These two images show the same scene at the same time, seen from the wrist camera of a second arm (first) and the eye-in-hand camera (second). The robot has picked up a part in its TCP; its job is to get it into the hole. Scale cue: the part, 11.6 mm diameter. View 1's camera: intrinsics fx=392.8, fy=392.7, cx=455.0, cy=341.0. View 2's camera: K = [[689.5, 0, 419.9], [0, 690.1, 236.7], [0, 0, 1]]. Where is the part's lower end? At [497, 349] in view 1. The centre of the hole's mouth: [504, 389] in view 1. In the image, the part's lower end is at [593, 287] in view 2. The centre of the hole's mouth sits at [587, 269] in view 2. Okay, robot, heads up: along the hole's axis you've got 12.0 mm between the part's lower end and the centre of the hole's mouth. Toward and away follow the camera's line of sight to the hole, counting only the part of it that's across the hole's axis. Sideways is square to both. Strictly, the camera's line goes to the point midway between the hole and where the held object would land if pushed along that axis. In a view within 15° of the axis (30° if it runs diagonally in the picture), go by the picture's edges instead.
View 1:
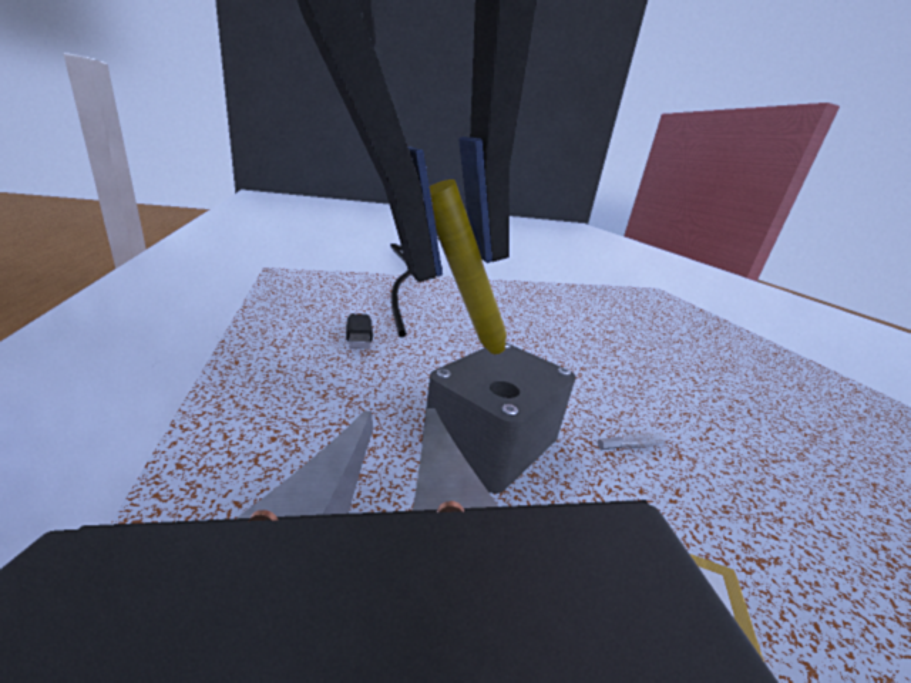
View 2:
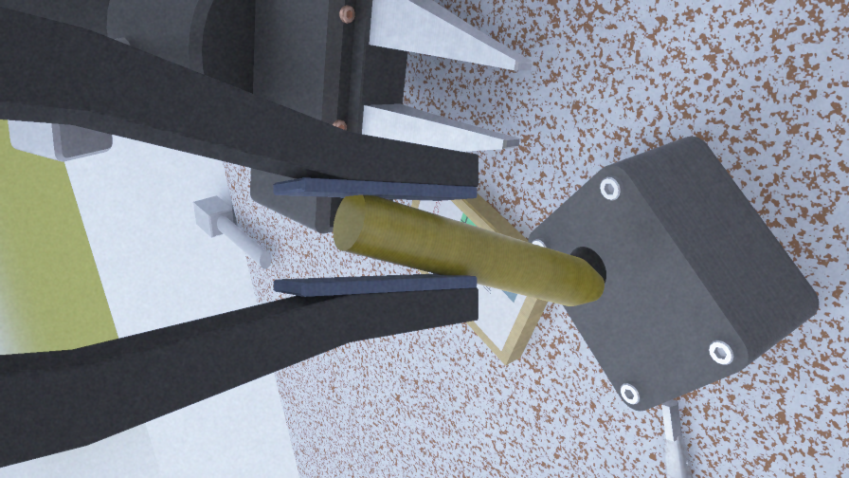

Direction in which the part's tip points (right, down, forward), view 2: [0.80, 0.22, 0.55]
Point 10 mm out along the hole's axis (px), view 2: [561, 281]

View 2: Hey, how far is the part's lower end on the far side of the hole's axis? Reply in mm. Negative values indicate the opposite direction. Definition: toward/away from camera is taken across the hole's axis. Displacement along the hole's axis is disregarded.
-10.7

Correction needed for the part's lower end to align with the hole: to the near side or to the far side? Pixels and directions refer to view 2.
Far side
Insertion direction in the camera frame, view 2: [0.78, -0.28, 0.56]

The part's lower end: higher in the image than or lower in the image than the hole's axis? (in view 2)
Lower

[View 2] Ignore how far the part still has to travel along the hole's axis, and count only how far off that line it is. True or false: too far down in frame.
True
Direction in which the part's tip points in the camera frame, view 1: [0.33, 0.75, 0.57]
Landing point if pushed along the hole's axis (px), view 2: [623, 271]
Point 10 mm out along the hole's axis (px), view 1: [509, 367]
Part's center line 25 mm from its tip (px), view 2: [517, 266]
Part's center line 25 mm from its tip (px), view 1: [479, 299]

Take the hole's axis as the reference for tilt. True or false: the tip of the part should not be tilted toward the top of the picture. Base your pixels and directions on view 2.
False

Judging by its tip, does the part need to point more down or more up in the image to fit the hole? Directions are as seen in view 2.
up
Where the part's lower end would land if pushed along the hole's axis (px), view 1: [492, 374]
